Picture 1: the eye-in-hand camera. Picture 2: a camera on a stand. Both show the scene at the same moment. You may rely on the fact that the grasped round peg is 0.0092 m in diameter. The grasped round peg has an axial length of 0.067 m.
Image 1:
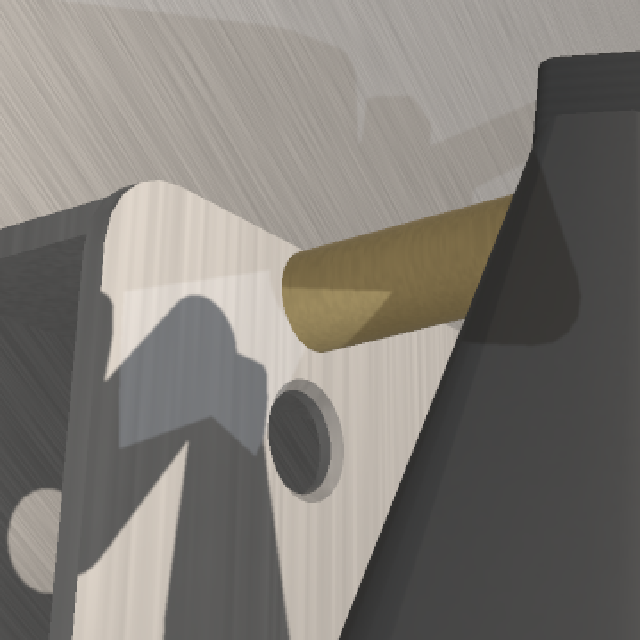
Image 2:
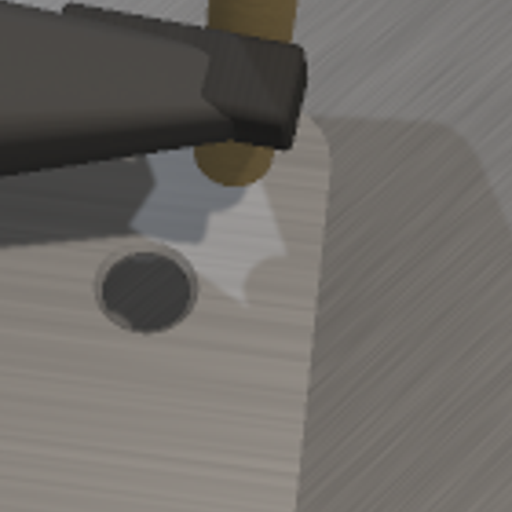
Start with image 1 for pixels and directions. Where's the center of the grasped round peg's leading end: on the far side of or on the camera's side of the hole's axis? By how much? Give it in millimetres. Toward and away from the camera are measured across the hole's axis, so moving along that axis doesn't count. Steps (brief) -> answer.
Image 1: leading end at (313, 301), hole at (307, 440)
Image 2: leading end at (233, 152), hole at (146, 287)
Let g be the gap along the axis, d the offset away from image 1's camera, and s the offset downward in image 1
s ≈ -12.3 mm
In image 1 it looks 2.5 mm out along the axis: 0.82 g + 0.57 d + 0.03 s = 2.5
In image 2 it looks 15.8 mm out along the axis: 0.47 g - 0.85 d - 0.25 s = 15.8
Solving: g = 10.0 mm, d = -9.4 mm
Answer: camera's side, 9.4 mm
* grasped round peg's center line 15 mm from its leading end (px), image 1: (463, 263)
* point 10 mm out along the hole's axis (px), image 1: (396, 421)
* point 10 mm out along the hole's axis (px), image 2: (148, 244)
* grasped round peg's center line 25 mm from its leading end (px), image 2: (249, 30)
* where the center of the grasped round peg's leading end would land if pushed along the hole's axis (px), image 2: (228, 197)
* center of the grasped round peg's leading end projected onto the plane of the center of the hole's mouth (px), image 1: (219, 325)

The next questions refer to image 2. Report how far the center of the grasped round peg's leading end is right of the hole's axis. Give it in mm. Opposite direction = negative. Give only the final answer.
8.7

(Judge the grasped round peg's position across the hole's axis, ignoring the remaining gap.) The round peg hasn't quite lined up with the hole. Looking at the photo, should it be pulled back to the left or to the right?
It should be pulled back to the left.
